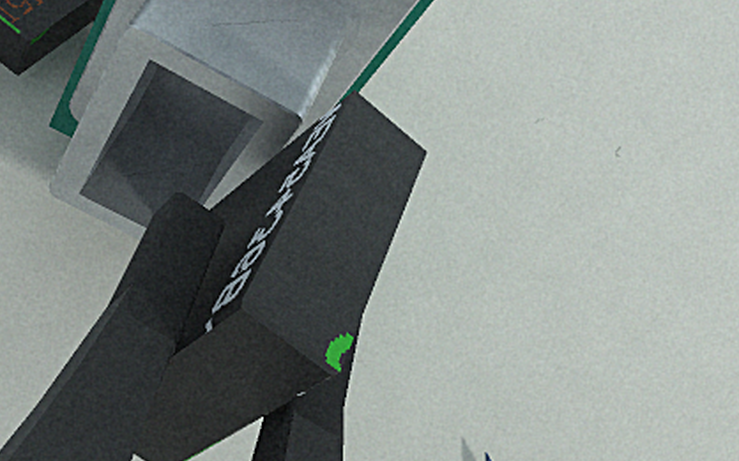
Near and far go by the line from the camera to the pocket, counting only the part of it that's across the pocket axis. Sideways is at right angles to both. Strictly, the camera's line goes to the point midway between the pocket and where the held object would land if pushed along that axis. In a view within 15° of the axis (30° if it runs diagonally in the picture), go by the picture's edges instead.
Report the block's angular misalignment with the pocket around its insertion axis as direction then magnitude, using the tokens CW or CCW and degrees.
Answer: CW 10

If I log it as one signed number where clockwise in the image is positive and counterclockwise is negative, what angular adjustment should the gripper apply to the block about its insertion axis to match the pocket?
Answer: -10°

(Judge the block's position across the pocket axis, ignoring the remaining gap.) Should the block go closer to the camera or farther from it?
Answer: Farther

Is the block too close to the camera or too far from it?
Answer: Too close

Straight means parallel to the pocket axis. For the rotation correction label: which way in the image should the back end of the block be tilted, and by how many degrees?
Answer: Right, 4°

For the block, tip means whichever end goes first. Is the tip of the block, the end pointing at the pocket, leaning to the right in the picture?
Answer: Yes

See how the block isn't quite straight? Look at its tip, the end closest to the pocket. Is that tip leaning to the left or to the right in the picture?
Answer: Right

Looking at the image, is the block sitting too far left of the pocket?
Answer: No

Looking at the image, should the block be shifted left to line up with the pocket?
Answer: Yes

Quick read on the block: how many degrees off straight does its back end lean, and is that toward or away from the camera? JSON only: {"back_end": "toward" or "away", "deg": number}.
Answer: {"back_end": "toward", "deg": 7}

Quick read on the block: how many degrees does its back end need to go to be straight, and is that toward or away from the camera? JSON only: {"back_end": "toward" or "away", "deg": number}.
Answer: {"back_end": "away", "deg": 7}
